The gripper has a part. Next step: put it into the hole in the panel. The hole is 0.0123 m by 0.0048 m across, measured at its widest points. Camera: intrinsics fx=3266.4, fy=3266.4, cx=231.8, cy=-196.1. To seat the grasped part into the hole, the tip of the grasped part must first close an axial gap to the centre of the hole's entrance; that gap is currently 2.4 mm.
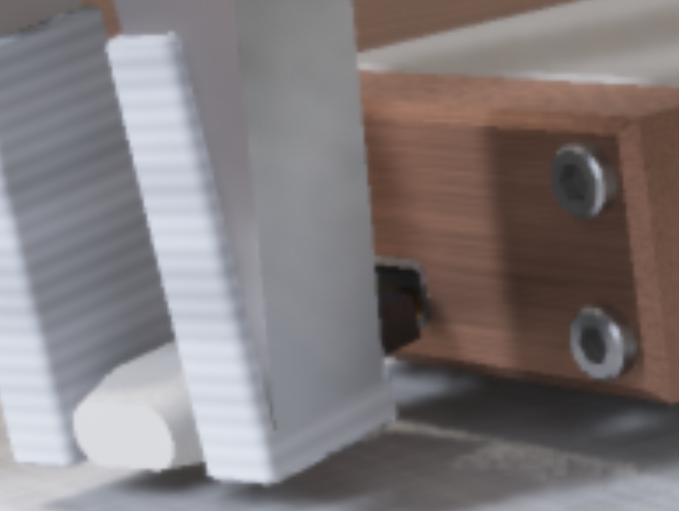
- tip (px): (373, 314)
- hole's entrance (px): (380, 288)
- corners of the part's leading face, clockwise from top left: (324, 290), (413, 292), (423, 338), (335, 335)
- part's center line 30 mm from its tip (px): (147, 423)
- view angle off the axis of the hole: 52 degrees
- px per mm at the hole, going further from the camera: 6.4
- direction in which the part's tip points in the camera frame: [0.70, -0.22, 0.68]
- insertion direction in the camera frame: [0.78, -0.13, 0.61]

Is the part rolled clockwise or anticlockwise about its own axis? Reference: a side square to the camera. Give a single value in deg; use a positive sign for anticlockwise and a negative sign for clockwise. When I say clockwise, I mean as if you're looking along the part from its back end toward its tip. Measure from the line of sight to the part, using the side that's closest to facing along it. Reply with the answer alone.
-19

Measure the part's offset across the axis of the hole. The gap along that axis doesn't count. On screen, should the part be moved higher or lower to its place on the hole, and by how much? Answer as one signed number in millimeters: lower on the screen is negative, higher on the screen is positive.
+2 mm

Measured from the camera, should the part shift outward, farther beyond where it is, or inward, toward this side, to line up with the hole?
Outward

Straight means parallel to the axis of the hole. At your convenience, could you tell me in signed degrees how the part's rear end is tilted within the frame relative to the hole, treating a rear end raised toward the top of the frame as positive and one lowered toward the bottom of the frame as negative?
-7°

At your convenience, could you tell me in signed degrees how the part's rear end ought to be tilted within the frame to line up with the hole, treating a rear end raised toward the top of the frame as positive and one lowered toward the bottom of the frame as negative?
+7°

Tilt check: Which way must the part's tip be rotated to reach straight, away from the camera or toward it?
The tip must be rotated 4° toward the camera.

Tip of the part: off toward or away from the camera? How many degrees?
Away, 4°

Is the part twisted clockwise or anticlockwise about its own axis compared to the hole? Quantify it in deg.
anticlockwise, 3 degrees
